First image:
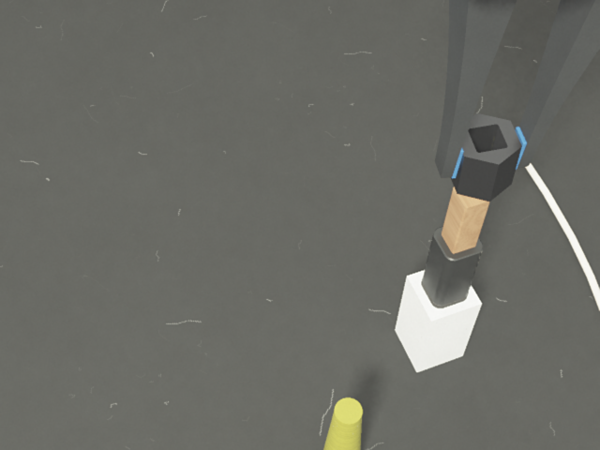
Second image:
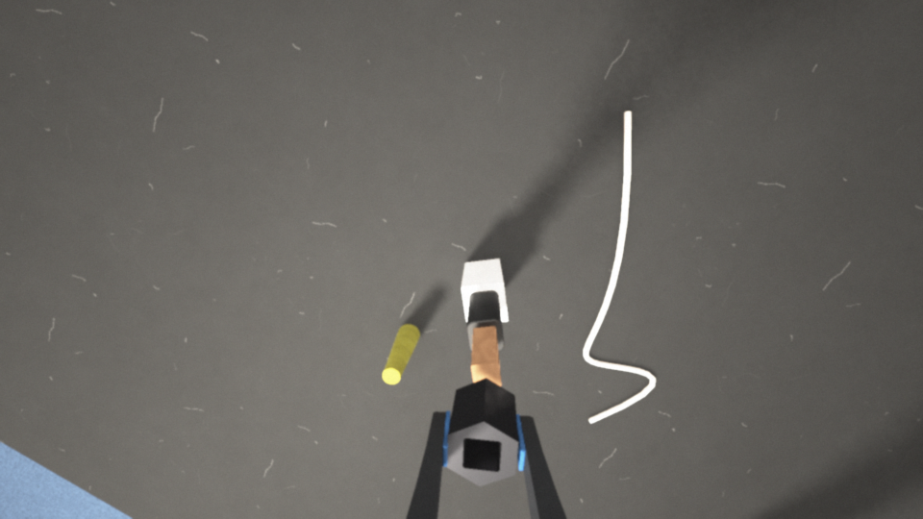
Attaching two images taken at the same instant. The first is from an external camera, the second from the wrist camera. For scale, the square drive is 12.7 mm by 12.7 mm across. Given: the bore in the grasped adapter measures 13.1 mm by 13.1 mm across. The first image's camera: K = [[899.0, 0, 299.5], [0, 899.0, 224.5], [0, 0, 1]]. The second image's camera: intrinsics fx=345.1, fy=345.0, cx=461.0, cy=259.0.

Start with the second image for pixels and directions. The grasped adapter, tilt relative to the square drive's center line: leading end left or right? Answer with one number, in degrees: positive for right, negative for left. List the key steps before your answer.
Leading end at [484, 406]
20 mm back along its center line: [482, 443]
If it were straight, that would be at [484, 444]
The difference has a component of 2.4 px left
At about 2.77 px/mm, that's 2.4 / 2.77 = 0.9 mm
Its back end leans asin(0.9 / 20) = 3° that way, so its leading end points right
=> 3

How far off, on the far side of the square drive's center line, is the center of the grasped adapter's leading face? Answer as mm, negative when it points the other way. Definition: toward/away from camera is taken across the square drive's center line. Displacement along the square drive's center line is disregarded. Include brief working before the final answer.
The second image: leading end at [484, 406], square drive at [486, 376]
The first image: leading end at [479, 176], square drive at [471, 193]
Let g be the gap along the axis, d the offset away from the second image's camera, and s the offset to the right in the second image
s ≈ -1.1 mm
In the second image it looks 12.0 mm out along the axis: 0.57 g + 0.82 d = 12.0
In the first image it looks 7.8 mm out along the axis: 0.63 g - 0.64 d + 0.44 s = 7.8
Solving: g = 16.4 mm, d = 3.2 mm
=> 3.2

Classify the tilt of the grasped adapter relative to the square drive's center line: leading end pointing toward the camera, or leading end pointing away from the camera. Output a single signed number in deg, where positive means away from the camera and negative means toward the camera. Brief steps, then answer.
If it were straight, the grasped adapter would be seen about 39° from end-on
It's seen about 39° from end-on
Its back end leans 39 - 39 = 0°
=> 0

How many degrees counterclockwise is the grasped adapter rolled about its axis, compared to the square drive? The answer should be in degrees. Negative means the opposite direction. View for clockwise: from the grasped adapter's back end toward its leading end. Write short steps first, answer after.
Across its leading end, its midline runs from [455, 403] to [513, 409]
Matched to the square drive, that would run from [455, 407] to [513, 404]
So it's rolled about 10° clockwise
=> -10

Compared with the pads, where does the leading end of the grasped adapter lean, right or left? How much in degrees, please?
Right, 4°

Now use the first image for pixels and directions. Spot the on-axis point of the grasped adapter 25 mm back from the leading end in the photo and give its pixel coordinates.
[487, 138]

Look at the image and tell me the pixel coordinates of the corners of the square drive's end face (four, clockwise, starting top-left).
[452, 187], [477, 179], [491, 200], [465, 208]

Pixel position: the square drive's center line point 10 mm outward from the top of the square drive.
[475, 179]

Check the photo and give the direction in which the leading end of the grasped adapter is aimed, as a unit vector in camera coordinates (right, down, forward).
[0.02, 0.58, 0.82]

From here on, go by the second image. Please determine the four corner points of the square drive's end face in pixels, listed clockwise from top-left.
[470, 365], [498, 362], [501, 386], [474, 389]

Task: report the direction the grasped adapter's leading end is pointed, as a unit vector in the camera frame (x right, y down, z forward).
[0.10, -0.27, 0.96]

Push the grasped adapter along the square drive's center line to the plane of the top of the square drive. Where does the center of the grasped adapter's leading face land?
[484, 382]

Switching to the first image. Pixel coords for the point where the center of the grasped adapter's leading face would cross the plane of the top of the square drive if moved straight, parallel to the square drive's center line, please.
[472, 199]

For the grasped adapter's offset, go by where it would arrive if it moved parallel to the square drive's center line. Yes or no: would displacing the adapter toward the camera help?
No

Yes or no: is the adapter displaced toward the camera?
Yes
